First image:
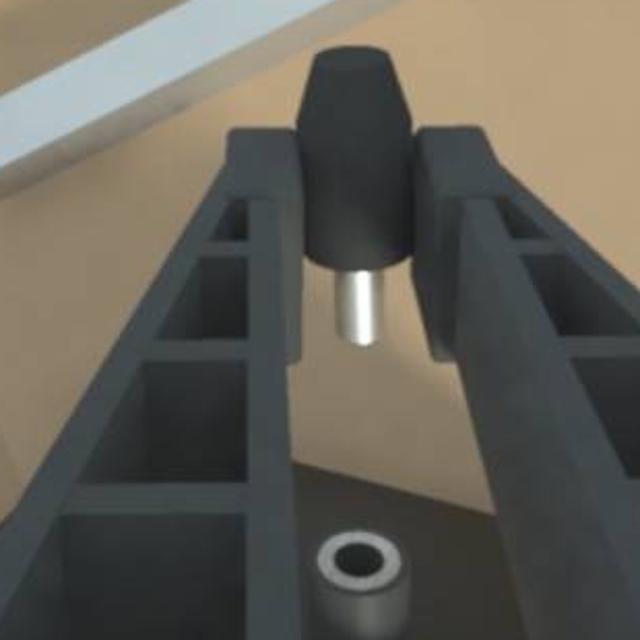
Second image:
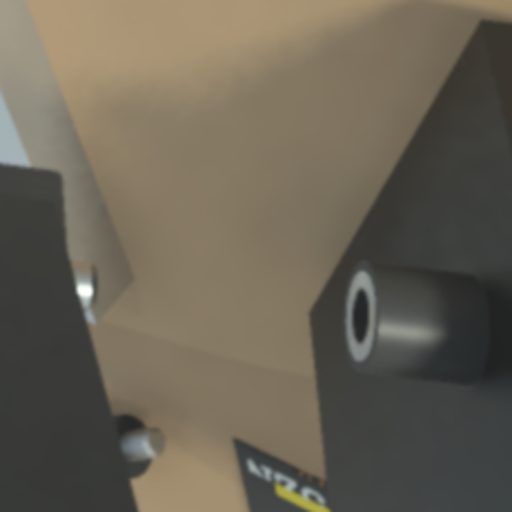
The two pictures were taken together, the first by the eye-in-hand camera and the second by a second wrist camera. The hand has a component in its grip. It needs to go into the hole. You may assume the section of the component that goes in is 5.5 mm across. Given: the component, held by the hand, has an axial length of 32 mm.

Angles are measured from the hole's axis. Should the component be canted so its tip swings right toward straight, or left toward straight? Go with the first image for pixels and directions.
Left
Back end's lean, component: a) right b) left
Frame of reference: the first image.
b
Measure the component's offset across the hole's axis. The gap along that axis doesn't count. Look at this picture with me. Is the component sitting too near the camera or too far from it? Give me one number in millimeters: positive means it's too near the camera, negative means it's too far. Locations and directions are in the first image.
+0.7 mm
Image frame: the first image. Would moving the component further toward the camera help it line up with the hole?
No
